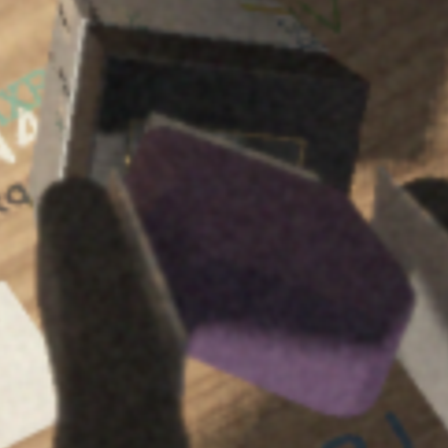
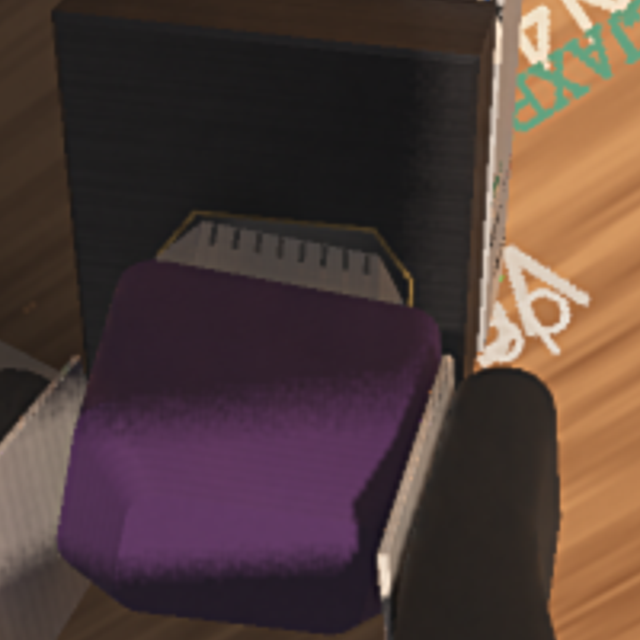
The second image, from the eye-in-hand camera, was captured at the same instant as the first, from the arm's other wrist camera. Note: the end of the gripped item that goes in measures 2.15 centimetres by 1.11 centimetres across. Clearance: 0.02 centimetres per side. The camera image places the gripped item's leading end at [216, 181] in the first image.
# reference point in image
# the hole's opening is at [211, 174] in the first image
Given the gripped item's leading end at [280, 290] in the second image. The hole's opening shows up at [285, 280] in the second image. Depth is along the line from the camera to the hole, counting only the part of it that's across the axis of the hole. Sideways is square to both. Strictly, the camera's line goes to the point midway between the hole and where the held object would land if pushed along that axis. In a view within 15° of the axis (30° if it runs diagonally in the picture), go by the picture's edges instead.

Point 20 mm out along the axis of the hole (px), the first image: [268, 251]
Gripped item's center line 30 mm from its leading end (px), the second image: [254, 508]
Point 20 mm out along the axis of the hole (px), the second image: [227, 406]
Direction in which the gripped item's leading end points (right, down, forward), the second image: [-0.16, -0.52, 0.84]
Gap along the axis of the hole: 2 mm
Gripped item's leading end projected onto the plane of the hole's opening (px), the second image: [285, 280]
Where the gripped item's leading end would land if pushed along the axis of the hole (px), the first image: [211, 174]
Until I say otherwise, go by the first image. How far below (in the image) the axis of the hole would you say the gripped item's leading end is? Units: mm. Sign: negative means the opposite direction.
0
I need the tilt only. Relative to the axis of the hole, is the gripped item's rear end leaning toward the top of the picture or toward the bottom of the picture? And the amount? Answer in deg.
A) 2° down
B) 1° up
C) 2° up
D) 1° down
C
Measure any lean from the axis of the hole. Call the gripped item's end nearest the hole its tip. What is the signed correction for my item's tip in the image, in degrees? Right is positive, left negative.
-9°
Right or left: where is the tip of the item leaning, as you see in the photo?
right
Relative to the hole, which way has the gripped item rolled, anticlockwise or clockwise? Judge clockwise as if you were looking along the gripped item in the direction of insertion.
Clockwise
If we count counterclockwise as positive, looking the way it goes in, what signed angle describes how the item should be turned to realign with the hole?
12°
